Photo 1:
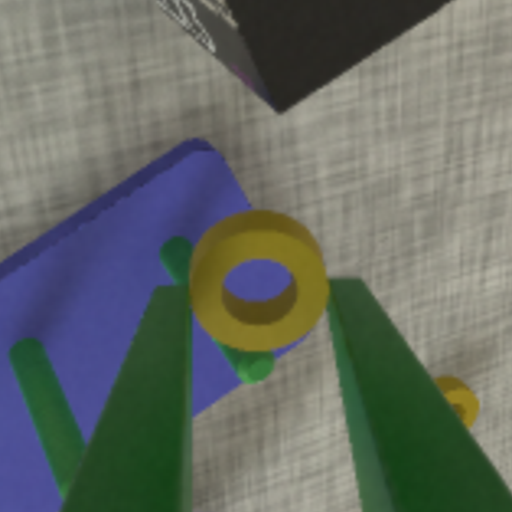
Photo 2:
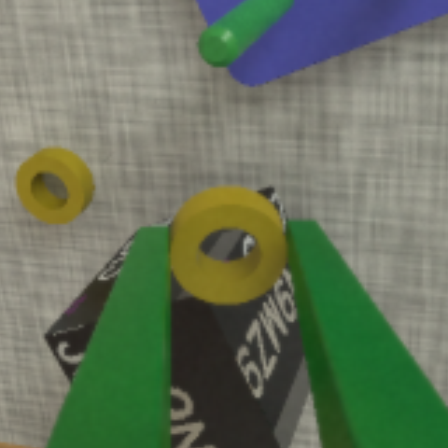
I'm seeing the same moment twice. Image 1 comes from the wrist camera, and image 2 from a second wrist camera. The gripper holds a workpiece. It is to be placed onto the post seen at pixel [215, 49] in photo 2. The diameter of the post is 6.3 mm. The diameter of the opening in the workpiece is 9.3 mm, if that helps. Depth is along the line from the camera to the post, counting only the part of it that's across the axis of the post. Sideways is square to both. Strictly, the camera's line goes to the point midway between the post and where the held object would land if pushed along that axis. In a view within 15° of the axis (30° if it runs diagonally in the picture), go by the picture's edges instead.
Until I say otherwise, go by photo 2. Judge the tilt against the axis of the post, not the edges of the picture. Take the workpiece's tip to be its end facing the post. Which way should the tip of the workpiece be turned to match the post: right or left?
Right
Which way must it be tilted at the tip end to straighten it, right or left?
right
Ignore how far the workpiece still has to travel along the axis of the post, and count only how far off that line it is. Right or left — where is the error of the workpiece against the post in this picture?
Right
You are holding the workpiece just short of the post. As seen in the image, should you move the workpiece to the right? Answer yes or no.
No
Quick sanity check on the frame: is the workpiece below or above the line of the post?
Below
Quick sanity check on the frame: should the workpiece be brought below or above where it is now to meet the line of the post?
Above
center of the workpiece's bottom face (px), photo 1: [257, 269]
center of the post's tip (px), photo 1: [259, 370]
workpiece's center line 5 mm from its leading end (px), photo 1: [259, 289]
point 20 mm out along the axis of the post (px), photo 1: [320, 456]
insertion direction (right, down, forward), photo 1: [-0.42, -0.47, 0.77]
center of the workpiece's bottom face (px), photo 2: [226, 234]
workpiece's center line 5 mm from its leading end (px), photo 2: [228, 252]
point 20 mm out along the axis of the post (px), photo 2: [165, 90]
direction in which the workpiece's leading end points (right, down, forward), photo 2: [-0.08, -0.47, 0.88]
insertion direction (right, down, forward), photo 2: [0.28, -0.41, 0.87]
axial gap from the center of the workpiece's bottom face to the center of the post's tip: 10 mm
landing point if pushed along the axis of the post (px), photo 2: [246, 205]
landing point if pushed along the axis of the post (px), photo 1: [225, 230]
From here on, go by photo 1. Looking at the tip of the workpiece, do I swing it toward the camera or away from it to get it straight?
Toward
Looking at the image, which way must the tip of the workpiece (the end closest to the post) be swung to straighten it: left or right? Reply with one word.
left
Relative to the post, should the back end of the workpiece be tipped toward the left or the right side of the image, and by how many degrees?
Toward the right side, 16 degrees
